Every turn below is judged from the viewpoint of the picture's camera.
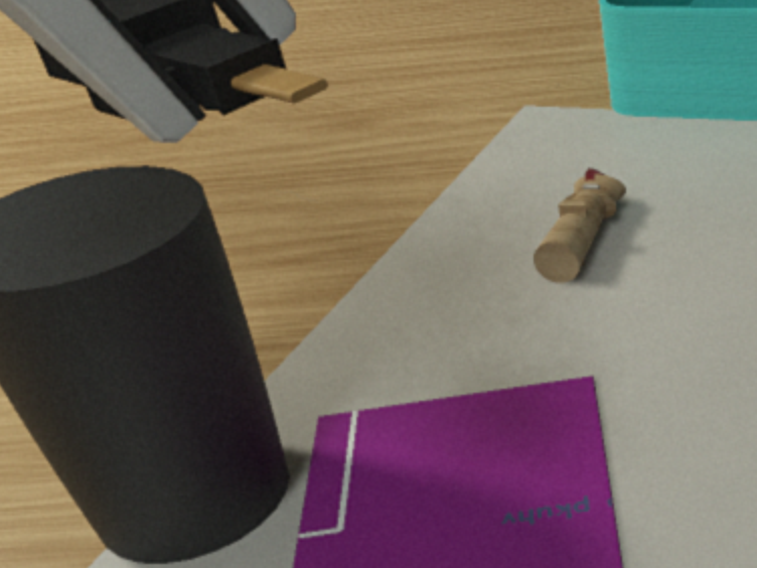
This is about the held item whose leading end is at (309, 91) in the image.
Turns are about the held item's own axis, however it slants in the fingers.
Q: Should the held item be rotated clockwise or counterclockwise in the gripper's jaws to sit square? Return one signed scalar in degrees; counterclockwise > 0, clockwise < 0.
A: 19
